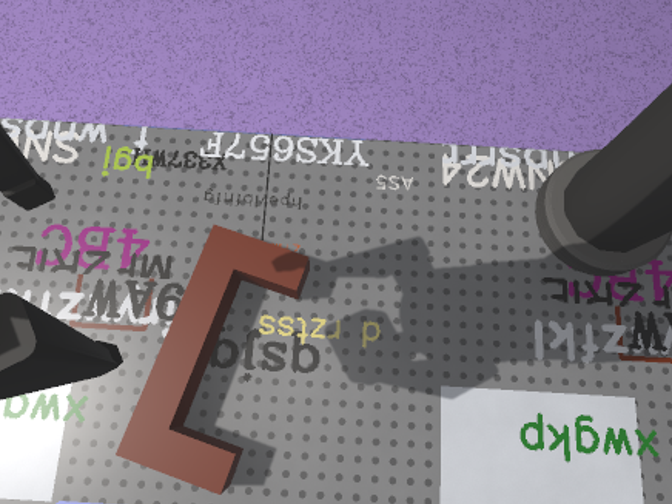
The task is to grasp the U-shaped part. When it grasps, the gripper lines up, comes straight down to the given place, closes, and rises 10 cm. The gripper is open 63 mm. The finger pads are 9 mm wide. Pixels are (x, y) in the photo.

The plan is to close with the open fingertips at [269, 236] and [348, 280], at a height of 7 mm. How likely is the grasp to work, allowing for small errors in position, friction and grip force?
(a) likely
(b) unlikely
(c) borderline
b
